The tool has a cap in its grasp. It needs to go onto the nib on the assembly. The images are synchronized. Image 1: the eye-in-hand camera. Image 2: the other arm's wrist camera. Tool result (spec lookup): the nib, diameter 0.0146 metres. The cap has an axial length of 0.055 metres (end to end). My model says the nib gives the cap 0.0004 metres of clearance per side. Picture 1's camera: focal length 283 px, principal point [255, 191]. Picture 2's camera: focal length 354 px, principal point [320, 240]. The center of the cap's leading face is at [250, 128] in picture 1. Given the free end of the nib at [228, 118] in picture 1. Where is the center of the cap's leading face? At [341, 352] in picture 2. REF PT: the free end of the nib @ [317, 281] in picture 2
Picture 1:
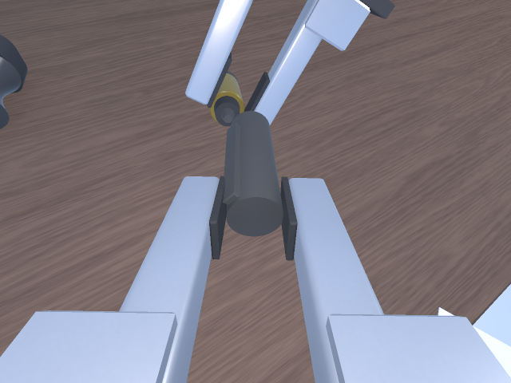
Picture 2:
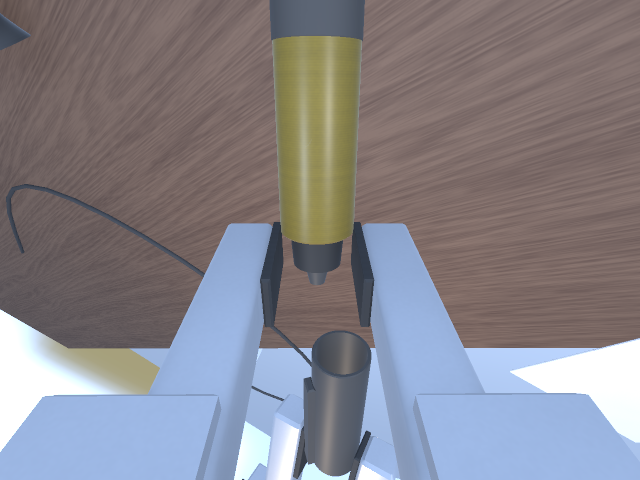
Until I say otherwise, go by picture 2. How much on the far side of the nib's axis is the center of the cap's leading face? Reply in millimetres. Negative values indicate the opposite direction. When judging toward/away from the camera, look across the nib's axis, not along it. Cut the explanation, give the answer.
-6

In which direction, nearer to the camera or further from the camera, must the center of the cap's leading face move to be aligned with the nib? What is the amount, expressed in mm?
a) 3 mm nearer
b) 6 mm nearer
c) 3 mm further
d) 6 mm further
d

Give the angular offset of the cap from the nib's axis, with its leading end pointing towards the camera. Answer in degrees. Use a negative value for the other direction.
8.5

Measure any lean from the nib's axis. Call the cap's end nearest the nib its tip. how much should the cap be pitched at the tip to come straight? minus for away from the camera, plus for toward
-8.5°

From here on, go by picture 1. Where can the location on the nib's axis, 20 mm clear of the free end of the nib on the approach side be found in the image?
[229, 134]

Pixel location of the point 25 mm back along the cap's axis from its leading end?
[252, 160]

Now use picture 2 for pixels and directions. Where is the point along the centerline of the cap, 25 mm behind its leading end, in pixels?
[338, 402]

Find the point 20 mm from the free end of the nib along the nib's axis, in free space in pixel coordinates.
[317, 337]

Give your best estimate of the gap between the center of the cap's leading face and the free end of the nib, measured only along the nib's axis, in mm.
20

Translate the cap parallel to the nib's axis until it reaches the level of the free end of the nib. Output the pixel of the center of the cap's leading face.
[343, 293]

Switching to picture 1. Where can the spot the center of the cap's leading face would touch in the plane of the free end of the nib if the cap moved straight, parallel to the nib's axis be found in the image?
[246, 113]

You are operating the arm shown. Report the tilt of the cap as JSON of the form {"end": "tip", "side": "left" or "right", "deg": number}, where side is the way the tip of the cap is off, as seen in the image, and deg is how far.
{"end": "tip", "side": "right", "deg": 5.5}

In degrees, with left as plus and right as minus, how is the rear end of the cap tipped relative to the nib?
+5.5°
